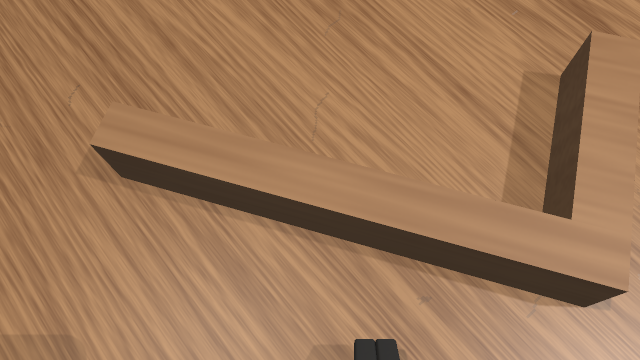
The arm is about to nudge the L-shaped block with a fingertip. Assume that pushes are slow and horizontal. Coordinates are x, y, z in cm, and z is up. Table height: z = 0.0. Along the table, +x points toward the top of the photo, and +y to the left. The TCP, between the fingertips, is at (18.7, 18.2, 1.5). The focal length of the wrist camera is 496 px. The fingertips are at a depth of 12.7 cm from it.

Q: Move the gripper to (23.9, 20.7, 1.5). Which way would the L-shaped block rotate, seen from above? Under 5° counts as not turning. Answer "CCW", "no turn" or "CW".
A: CW

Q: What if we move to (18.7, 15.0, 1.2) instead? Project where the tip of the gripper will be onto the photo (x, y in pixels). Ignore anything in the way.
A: (499, 349)

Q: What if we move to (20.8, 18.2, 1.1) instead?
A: (370, 272)

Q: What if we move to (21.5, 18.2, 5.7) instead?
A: (383, 183)
